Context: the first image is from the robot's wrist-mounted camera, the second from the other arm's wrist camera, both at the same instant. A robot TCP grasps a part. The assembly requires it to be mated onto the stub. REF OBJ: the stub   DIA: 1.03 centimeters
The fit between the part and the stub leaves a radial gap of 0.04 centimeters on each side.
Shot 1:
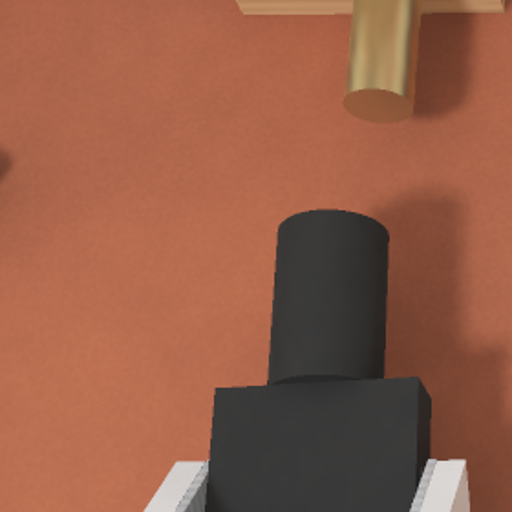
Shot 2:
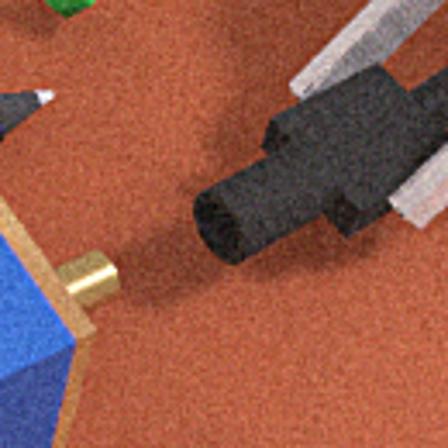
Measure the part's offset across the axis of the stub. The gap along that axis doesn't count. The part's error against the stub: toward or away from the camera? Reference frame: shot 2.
Toward
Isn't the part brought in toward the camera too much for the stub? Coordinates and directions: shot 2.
Yes
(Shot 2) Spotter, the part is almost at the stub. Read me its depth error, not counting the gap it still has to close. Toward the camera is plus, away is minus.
+5 mm
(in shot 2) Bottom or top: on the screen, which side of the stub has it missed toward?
bottom
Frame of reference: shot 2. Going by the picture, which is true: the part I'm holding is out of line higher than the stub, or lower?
lower
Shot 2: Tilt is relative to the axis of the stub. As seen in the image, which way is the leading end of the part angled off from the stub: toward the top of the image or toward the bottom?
bottom
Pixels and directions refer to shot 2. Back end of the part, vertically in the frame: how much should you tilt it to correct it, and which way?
2.4°, down
